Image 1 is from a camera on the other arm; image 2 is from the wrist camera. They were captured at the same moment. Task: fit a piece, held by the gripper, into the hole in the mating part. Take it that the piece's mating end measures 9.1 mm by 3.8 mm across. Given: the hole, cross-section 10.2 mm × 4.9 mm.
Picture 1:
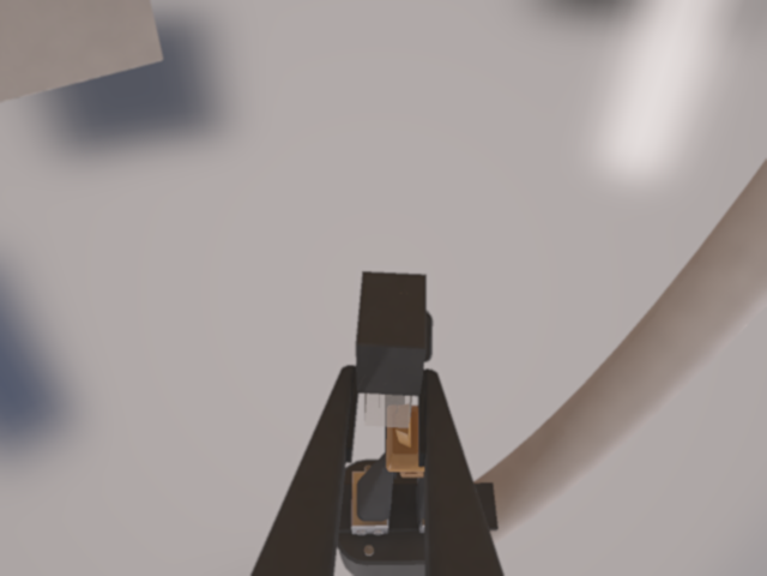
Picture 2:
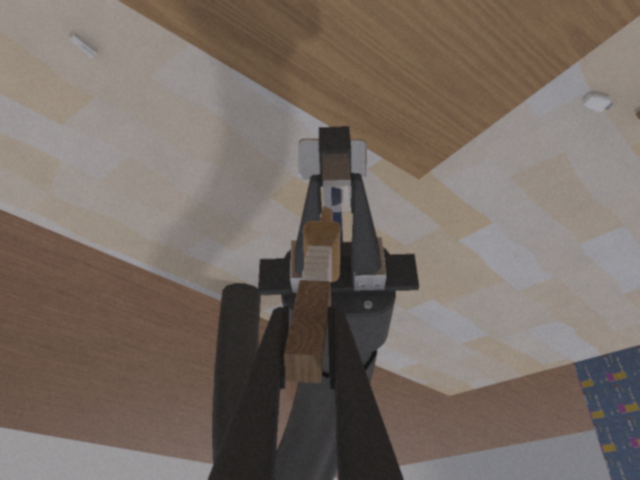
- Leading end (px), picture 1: [402, 419]
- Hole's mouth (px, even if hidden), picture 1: [388, 397]
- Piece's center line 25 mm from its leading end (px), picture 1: [406, 436]
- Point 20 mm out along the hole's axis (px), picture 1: [386, 430]
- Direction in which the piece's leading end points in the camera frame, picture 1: [-0.09, -0.42, -0.90]
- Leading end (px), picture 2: [327, 215]
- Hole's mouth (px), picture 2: [337, 196]
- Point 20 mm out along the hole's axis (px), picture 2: [338, 228]
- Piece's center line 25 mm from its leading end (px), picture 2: [322, 248]
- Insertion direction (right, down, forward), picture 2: [0.00, -0.69, 0.73]
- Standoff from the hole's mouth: 12 mm
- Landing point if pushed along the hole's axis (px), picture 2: [327, 196]
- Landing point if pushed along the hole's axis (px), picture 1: [403, 398]

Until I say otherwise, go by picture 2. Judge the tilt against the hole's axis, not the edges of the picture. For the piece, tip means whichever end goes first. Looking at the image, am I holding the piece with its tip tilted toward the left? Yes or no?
No

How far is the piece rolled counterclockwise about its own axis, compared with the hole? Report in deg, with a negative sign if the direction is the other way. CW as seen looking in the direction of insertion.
-2

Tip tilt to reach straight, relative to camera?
13° toward the camera.
